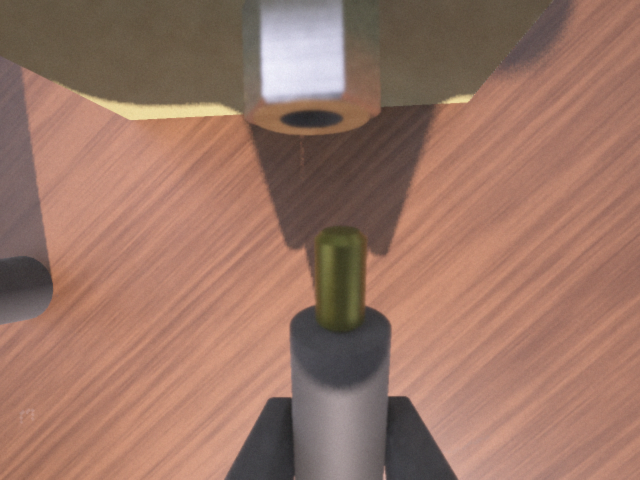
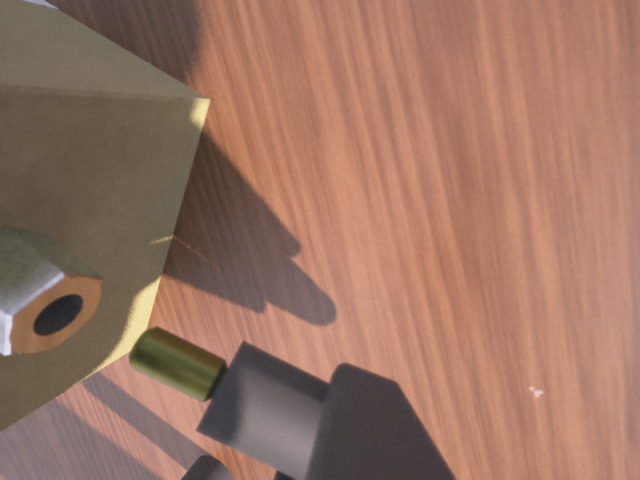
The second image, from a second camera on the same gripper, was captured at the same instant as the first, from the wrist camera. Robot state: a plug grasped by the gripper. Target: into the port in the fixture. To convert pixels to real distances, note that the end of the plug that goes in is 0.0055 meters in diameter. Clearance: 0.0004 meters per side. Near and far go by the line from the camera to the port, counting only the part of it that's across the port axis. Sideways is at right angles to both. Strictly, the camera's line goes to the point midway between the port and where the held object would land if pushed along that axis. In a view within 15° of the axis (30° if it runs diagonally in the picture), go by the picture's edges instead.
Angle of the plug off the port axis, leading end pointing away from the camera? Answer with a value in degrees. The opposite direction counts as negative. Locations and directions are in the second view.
-11
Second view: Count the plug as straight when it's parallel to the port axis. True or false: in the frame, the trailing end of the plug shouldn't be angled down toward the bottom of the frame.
False
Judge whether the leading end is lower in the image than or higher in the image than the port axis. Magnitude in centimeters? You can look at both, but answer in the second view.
Higher, 0.31 cm
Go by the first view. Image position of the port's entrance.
(311, 119)
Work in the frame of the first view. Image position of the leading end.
(340, 230)
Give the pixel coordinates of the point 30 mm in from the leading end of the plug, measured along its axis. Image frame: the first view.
(339, 456)
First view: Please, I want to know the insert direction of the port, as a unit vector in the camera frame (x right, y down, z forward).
[-0.02, -1.00, -0.03]
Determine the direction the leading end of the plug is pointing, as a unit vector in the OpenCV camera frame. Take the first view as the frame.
[-0.01, -0.95, -0.31]
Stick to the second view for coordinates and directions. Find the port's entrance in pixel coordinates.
(59, 314)
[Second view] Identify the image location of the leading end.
(138, 343)
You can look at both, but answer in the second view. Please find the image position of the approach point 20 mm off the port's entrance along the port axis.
(176, 413)
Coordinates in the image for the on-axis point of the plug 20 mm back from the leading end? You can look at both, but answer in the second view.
(285, 415)
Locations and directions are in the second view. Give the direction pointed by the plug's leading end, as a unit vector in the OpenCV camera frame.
[-0.89, -0.46, -0.06]
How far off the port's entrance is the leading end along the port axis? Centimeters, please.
1.10 cm
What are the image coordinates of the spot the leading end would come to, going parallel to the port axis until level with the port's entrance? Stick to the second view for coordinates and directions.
(76, 293)
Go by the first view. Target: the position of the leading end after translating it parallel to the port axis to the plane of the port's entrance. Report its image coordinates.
(338, 123)
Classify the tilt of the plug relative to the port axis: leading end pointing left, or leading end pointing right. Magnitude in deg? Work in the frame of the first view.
Right, 1°
